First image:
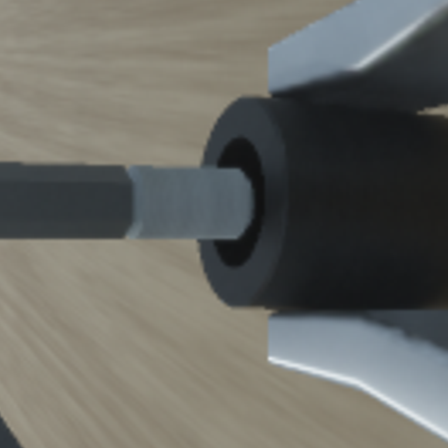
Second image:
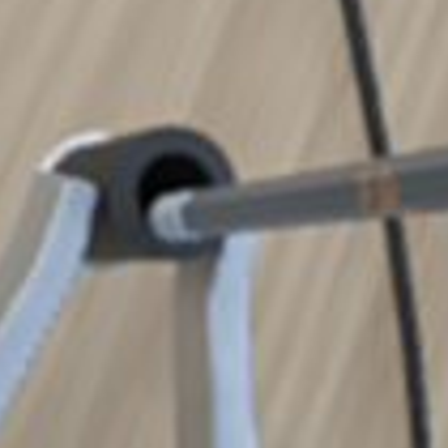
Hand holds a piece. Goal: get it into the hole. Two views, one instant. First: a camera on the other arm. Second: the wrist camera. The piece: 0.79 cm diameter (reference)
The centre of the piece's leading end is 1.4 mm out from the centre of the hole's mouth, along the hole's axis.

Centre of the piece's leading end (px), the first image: [242, 203]
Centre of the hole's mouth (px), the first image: [235, 202]
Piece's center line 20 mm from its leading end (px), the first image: [67, 201]
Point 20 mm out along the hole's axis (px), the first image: [68, 193]
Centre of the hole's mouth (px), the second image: [176, 193]
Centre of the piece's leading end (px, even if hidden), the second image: [171, 218]
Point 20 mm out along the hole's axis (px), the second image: [221, 187]
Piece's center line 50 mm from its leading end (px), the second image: [288, 201]
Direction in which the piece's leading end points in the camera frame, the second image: [-0.53, 0.01, 0.85]
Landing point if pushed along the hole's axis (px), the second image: [168, 218]
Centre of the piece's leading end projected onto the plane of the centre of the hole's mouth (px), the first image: [254, 204]
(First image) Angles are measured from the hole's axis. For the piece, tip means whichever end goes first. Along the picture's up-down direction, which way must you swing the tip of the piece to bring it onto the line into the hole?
Downward
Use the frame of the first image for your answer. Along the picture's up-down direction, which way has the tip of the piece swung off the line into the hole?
Upward
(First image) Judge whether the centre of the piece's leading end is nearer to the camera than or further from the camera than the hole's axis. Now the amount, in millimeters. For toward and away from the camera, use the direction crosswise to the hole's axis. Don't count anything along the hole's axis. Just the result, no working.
Nearer, 4.9 mm
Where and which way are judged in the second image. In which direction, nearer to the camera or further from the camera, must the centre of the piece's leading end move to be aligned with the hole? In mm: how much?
Further, 2.1 mm
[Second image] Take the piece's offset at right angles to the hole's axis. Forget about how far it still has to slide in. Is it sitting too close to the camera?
Yes
